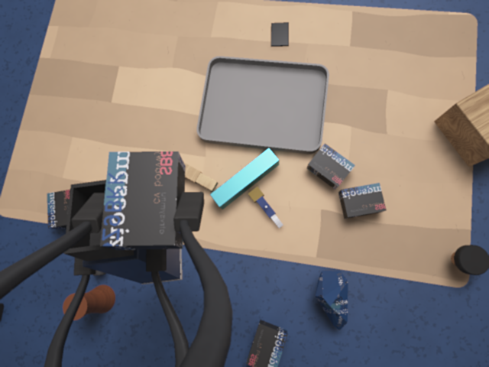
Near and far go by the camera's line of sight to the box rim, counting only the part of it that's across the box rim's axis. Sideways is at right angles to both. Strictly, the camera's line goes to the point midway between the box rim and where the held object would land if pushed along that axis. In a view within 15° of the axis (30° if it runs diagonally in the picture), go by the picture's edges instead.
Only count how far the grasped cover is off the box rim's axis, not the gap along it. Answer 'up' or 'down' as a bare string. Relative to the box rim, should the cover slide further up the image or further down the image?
down

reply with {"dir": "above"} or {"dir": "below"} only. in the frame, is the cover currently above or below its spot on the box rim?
{"dir": "above"}

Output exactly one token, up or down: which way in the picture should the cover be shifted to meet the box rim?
down

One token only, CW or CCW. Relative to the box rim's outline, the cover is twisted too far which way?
CW

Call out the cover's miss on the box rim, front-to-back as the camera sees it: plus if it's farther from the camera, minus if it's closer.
-26 mm

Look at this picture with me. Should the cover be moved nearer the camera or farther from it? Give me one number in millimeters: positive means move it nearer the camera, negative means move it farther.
-26 mm

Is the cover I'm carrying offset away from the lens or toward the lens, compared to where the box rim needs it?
It's offset toward the lens.

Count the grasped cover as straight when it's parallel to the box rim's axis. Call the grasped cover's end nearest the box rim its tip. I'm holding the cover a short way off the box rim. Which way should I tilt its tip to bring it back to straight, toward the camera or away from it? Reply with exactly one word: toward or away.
toward

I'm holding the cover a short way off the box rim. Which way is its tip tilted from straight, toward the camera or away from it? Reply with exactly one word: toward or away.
away

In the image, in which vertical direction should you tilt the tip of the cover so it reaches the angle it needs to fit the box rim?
Down

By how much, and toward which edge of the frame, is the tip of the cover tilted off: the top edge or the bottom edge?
2° toward the top edge

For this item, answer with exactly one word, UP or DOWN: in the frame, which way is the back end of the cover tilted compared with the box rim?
DOWN
